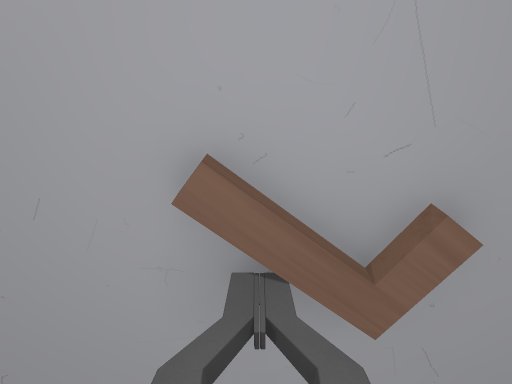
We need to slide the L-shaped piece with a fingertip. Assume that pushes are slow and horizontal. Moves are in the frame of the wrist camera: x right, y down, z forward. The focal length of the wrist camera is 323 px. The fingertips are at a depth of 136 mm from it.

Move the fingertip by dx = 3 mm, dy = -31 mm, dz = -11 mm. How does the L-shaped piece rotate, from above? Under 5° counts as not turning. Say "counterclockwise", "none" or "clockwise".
clockwise
